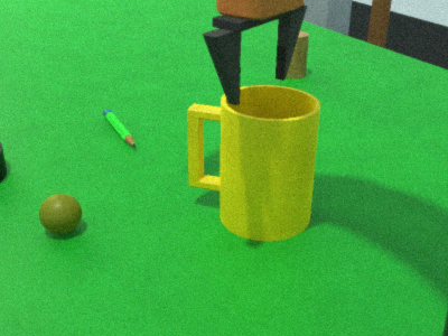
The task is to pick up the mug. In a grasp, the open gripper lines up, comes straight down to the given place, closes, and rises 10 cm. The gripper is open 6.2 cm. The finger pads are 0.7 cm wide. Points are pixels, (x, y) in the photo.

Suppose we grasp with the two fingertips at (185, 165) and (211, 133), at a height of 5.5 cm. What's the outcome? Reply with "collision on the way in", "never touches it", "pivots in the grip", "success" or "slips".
success
